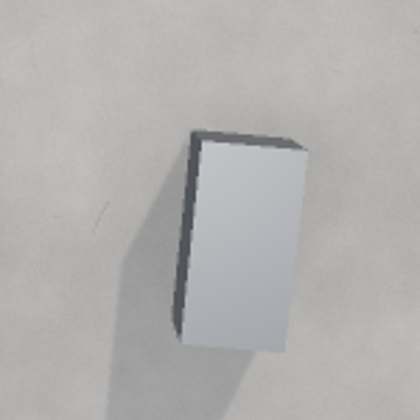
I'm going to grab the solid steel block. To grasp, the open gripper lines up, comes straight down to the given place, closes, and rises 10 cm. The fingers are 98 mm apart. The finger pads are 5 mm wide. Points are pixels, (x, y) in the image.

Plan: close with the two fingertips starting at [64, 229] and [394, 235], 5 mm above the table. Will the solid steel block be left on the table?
No
